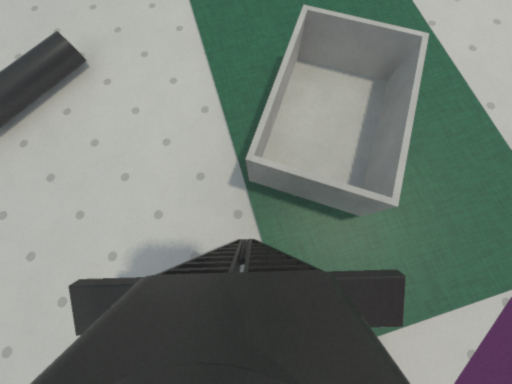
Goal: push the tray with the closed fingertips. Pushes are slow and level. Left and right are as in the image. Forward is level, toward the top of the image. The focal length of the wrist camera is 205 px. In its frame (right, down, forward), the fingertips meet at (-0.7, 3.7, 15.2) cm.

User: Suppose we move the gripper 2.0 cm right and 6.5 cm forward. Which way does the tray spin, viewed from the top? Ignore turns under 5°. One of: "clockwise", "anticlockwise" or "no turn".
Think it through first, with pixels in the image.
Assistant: The push goes from (246, 241) to (272, 159).
In the image, it goes mostly up.
The center of mass is at (330, 117). Projected to the push's height, it's at (325, 124).
The push's line passes left of the center of mass.
Pushing up, left of the center of mass, turns it clockwise.
Answer: clockwise

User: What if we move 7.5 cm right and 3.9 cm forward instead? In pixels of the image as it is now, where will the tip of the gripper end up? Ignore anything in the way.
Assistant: (342, 190)

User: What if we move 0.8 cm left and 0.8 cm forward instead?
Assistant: (236, 231)
